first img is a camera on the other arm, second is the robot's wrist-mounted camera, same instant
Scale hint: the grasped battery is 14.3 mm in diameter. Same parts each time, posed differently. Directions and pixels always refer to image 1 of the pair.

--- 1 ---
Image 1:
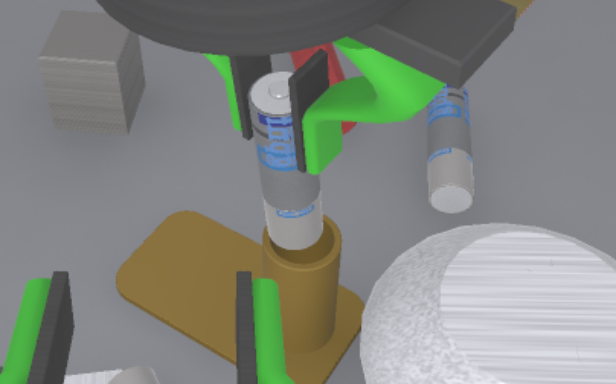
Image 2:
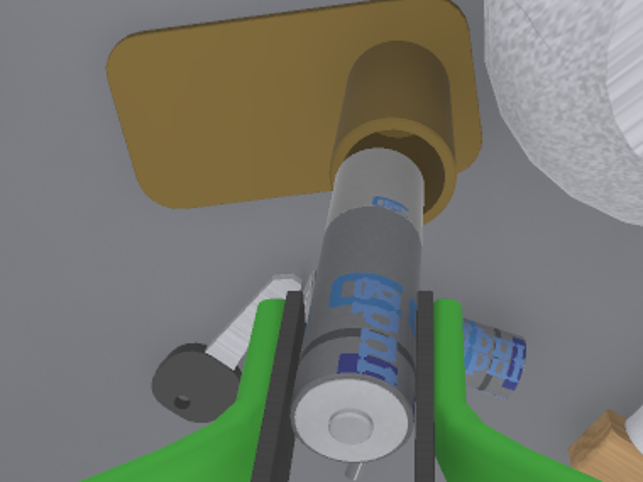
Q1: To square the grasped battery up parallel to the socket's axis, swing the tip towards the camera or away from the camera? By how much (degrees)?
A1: 3° towards
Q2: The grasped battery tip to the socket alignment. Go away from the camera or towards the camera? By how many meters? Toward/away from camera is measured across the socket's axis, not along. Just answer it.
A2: 0.001 m towards
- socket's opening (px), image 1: (301, 237)
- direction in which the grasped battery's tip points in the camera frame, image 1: [0.13, 0.67, 0.73]

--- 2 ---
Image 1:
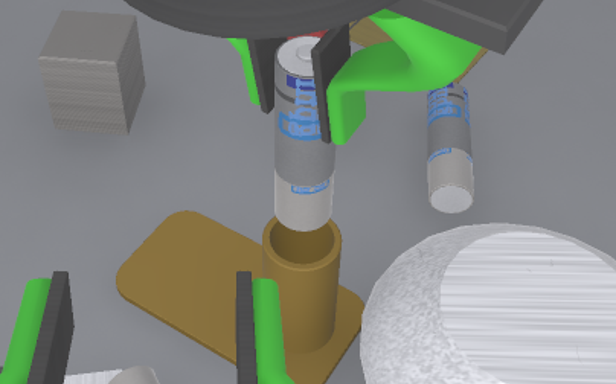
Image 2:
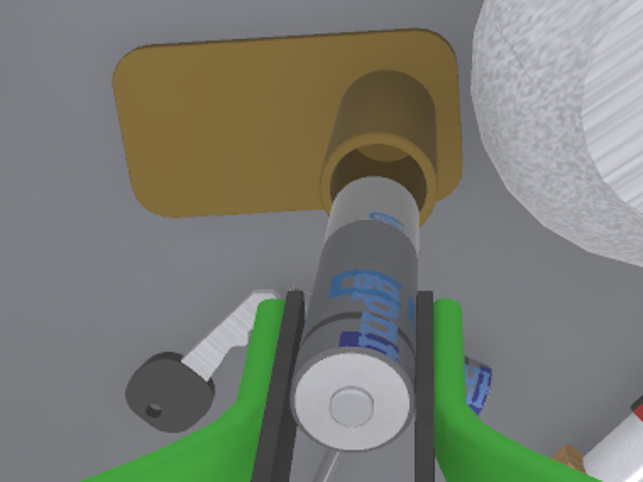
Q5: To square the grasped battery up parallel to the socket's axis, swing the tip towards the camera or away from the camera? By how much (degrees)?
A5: 0°
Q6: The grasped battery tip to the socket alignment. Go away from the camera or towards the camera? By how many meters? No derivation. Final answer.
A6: 0.000 m
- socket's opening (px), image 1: (301, 237)
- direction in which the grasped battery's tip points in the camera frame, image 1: [0.05, 0.71, 0.70]
